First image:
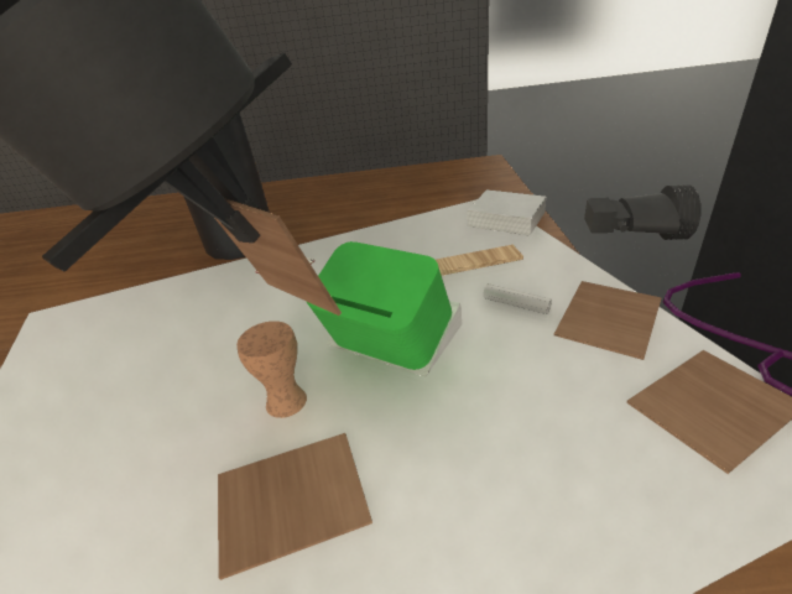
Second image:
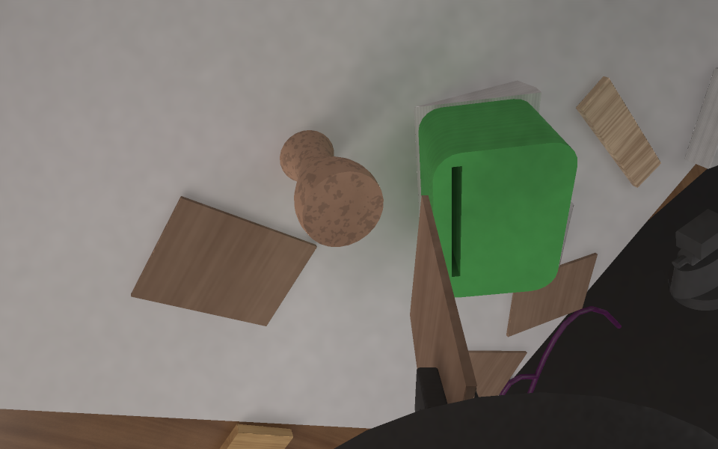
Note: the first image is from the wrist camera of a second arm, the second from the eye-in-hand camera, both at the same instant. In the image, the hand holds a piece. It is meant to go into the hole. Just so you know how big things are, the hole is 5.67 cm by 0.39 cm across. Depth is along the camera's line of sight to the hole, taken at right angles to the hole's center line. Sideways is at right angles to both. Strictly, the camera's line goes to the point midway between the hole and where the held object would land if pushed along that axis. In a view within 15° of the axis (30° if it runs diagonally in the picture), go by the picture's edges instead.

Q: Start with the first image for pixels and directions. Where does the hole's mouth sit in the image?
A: [351, 304]

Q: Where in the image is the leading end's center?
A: [302, 297]

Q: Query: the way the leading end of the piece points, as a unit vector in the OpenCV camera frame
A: [0.26, 0.58, 0.77]

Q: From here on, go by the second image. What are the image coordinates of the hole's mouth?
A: [456, 226]

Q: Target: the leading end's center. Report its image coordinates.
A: [418, 260]

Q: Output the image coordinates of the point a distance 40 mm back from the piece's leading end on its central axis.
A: [434, 351]

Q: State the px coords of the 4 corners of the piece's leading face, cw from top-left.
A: [421, 195], [428, 195], [415, 314], [409, 314]

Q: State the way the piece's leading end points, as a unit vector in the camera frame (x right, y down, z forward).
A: [0.00, -0.58, 0.82]

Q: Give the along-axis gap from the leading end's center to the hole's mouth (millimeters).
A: 29.8 mm

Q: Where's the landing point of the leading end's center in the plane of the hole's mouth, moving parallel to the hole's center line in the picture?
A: [409, 214]

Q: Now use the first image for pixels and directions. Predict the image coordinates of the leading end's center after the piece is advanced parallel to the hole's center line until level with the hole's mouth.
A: [323, 326]

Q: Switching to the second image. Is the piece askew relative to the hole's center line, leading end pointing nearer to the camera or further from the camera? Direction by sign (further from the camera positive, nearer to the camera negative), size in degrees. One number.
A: 0

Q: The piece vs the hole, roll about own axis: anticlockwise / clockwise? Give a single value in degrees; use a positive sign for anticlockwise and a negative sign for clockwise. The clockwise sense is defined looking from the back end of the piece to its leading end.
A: -7

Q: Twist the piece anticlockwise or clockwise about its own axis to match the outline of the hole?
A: Anticlockwise

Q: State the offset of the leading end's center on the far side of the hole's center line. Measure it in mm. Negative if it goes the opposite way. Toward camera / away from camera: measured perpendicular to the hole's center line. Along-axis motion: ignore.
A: -11.8

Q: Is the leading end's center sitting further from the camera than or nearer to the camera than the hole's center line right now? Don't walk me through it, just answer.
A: Nearer

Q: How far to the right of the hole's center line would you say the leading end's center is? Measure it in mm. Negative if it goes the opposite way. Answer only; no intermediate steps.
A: -17.4

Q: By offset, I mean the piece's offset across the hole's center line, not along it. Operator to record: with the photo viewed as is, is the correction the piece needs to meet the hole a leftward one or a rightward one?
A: Rightward

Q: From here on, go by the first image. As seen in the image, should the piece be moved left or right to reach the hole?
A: Right
